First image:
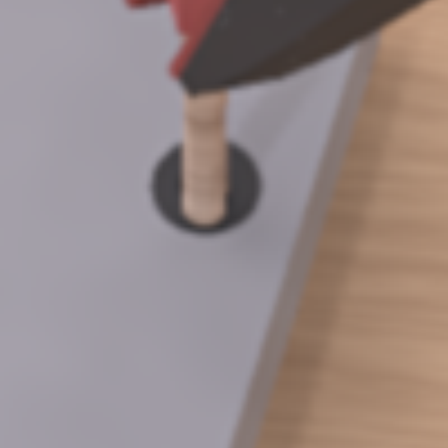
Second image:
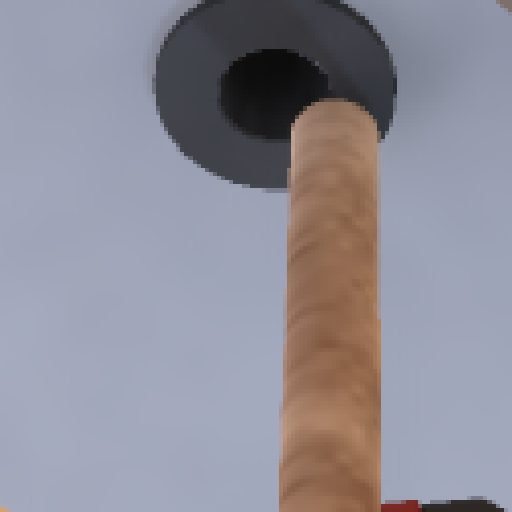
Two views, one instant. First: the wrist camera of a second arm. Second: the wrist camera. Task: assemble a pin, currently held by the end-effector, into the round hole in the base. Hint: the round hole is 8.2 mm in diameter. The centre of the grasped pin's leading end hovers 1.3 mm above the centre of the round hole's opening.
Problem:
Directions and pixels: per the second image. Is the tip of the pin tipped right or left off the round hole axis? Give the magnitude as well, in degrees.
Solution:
0°
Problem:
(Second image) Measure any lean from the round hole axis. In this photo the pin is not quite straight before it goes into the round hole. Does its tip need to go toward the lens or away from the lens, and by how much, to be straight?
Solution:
Toward the lens, 2°
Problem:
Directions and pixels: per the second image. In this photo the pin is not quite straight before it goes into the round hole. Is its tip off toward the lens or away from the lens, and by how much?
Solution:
Away from the lens, 2°
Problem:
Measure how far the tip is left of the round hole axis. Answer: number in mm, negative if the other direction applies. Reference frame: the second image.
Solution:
-4.5
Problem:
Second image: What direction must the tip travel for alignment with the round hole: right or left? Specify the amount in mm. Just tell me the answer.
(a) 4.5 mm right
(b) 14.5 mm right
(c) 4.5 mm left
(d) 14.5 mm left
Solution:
c
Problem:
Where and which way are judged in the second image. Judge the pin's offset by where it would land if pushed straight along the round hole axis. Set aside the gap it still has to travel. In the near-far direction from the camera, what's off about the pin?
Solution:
It's too far from the camera.
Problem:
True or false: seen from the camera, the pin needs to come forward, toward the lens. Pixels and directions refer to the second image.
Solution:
True
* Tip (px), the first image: (204, 206)
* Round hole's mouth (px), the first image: (206, 183)
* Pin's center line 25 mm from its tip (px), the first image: (204, 118)
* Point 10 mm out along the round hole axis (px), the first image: (204, 150)
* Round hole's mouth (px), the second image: (275, 97)
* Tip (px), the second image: (334, 136)
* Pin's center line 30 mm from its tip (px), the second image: (330, 433)
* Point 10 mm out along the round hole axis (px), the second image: (271, 189)
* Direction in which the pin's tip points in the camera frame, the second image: [0.00, -0.81, 0.59]
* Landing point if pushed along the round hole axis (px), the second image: (334, 124)
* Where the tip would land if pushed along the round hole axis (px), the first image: (204, 210)
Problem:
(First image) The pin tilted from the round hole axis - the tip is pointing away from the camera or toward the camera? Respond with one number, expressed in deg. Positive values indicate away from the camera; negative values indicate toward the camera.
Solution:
-1
